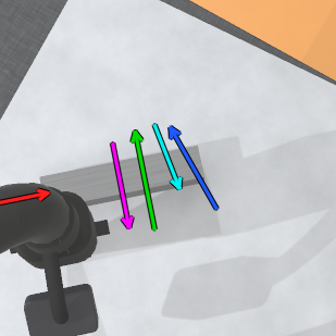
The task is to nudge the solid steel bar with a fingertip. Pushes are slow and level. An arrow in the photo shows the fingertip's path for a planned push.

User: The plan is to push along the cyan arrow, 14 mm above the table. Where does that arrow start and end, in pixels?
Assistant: From [154, 125] to [179, 187]

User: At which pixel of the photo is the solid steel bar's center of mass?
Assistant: [122, 179]

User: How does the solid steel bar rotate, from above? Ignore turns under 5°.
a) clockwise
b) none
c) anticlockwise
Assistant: a
